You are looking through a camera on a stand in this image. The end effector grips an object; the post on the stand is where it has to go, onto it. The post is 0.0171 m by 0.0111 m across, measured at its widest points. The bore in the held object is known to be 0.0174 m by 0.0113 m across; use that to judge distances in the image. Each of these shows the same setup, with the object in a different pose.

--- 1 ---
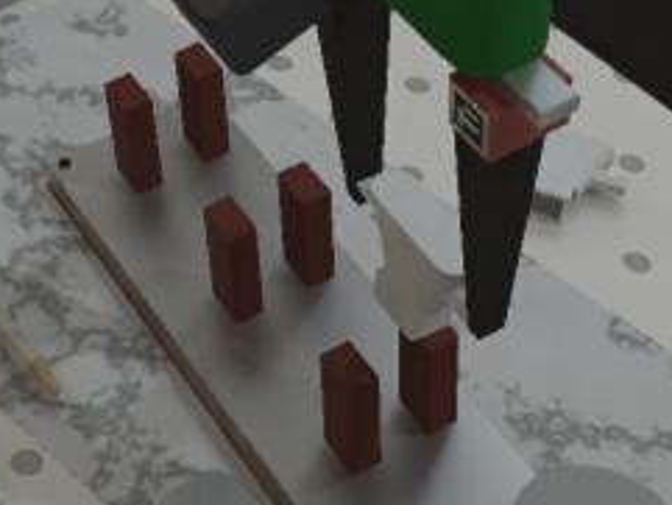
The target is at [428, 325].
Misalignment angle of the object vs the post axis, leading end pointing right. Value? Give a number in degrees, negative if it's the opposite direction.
-6

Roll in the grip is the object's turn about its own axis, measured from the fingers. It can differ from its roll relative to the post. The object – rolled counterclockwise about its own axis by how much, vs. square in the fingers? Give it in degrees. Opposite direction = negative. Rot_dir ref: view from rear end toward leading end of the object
0

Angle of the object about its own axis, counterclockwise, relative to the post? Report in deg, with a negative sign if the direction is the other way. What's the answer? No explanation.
0

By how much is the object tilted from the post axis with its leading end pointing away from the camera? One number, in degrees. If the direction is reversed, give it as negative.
-1
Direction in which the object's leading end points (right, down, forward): [0.01, 0.74, 0.67]

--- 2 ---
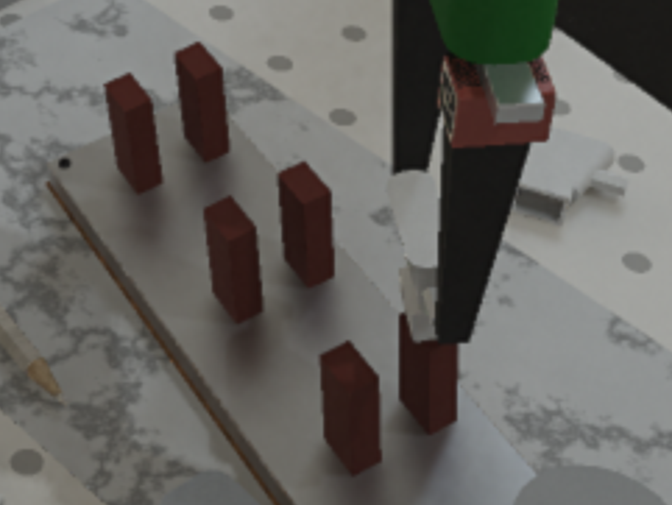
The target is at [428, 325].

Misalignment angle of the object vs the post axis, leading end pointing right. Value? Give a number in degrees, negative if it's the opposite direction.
5

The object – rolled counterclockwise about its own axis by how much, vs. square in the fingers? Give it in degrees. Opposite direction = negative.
0

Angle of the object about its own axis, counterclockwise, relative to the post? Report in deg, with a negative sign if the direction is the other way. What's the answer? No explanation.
-23

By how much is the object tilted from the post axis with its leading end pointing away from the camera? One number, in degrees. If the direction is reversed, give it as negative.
-7
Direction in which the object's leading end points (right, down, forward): [0.18, 0.80, 0.57]

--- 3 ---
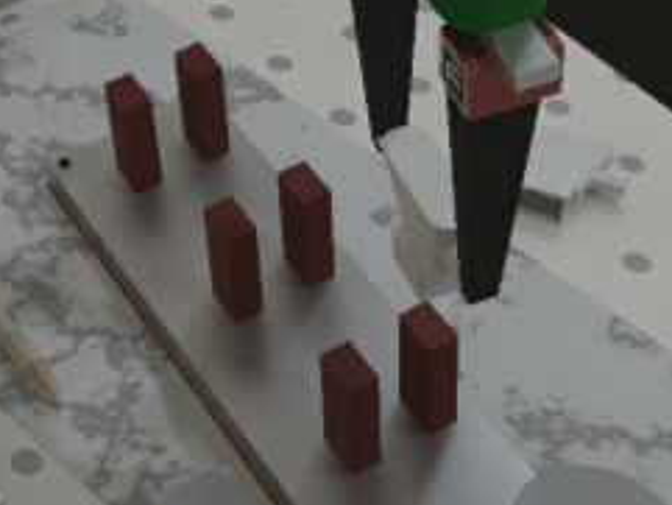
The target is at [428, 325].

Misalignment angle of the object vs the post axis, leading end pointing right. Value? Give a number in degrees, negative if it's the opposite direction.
0

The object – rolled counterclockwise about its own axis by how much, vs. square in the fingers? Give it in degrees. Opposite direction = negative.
0

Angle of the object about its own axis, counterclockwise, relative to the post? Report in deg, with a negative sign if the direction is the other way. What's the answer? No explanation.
-11

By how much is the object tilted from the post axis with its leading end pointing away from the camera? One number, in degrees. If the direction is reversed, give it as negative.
-3
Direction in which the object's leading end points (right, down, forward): [0.12, 0.76, 0.64]

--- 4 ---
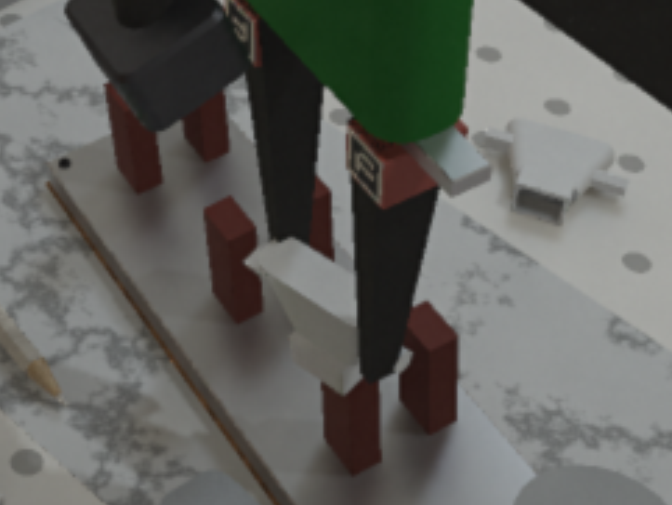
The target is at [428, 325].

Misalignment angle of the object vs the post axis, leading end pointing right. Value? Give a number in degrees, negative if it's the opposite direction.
3

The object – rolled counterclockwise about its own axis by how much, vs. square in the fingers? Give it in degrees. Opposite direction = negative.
17

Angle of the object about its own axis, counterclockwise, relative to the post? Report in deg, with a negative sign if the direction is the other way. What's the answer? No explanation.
17

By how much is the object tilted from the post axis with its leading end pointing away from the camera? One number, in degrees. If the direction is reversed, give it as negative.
1
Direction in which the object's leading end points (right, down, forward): [0.17, 0.71, 0.68]

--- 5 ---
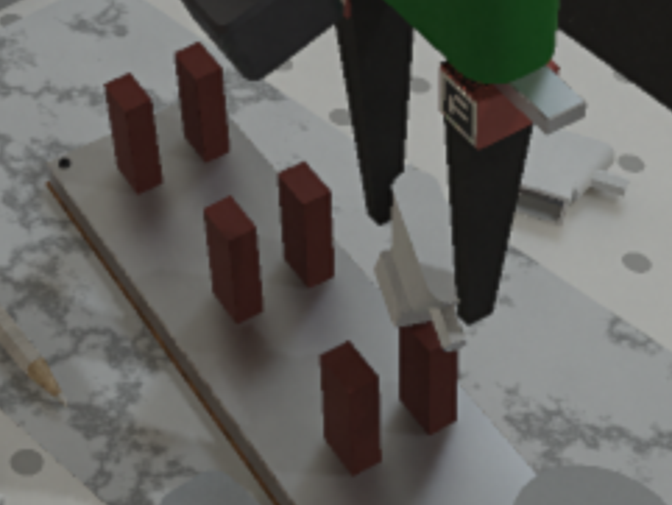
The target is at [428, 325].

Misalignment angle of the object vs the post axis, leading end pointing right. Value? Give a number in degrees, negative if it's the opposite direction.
-12

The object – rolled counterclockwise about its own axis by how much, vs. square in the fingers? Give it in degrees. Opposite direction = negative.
-14

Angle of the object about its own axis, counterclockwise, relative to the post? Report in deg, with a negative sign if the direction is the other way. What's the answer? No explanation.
-14

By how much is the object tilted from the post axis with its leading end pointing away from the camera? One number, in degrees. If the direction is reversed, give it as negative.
14
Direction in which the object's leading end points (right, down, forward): [-0.07, 0.54, 0.84]

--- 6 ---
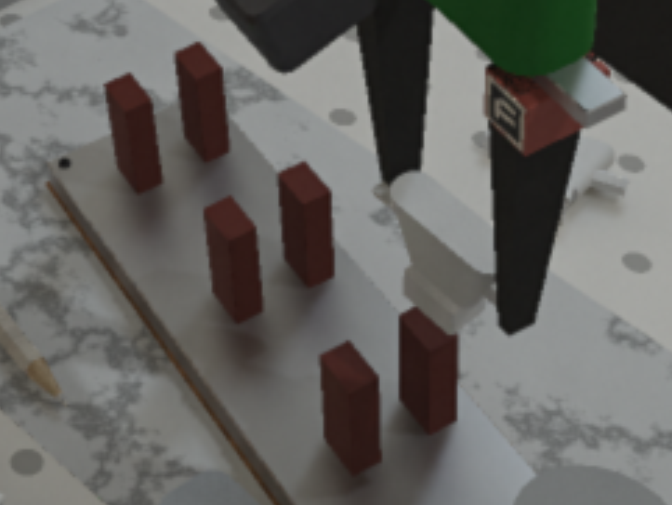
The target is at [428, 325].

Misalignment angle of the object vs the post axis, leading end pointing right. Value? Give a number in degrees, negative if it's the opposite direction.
-3

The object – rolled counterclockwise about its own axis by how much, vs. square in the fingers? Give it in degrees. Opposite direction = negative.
10

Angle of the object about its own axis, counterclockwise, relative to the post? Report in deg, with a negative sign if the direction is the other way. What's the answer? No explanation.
10

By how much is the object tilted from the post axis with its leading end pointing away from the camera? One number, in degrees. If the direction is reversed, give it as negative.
4
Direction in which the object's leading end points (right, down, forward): [0.07, 0.68, 0.73]

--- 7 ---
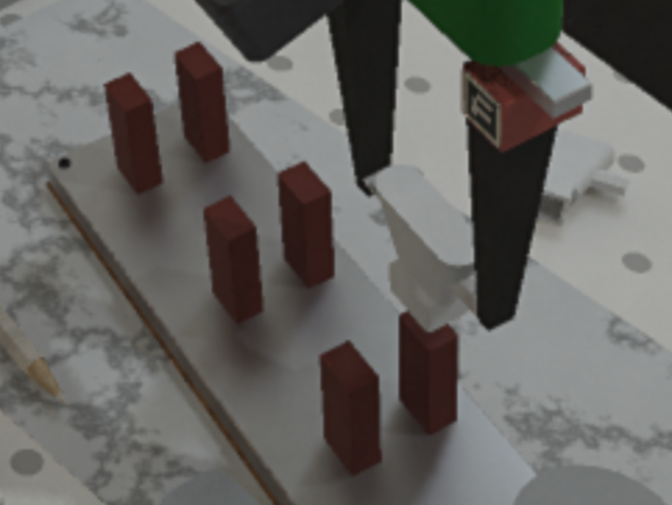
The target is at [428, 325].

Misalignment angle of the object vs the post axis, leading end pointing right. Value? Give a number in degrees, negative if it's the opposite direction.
0

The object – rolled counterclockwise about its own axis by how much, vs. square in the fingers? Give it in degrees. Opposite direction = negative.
0

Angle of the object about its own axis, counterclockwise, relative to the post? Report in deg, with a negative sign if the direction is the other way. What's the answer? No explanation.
0

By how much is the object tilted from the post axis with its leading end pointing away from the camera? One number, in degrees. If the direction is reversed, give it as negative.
0
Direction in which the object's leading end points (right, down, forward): [0.12, 0.73, 0.68]

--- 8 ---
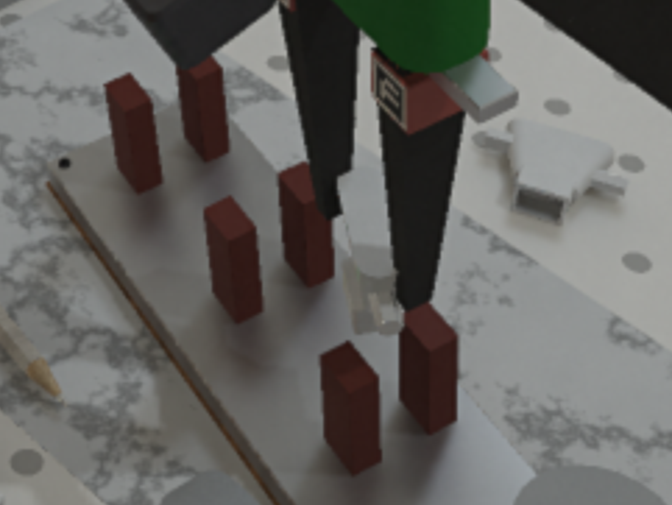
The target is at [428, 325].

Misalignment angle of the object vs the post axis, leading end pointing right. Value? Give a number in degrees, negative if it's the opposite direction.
0

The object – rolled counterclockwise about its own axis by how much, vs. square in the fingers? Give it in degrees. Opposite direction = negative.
-23

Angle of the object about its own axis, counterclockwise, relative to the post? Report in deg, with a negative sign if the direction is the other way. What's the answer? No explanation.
-23

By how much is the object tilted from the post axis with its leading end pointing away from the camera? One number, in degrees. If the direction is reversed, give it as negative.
0
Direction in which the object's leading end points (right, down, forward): [0.11, 0.73, 0.68]
